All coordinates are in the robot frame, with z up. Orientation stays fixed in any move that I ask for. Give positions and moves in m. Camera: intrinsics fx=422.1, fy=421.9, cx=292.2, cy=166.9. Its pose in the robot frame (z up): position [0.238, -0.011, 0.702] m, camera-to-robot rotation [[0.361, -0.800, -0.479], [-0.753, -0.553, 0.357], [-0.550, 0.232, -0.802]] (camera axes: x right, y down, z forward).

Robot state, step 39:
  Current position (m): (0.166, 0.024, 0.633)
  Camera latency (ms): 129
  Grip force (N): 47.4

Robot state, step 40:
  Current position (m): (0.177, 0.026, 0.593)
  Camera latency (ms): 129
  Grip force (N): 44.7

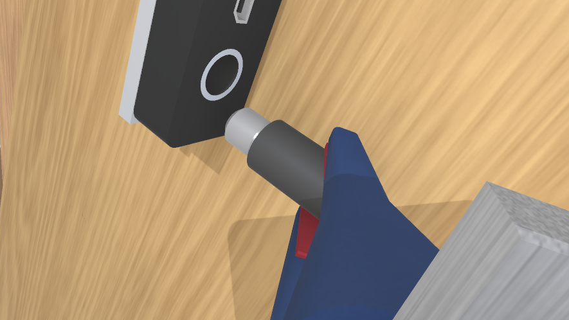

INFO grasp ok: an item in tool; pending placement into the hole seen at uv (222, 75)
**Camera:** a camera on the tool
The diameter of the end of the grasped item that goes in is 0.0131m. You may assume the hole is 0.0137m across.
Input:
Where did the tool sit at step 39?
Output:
(0.166, 0.024, 0.633)
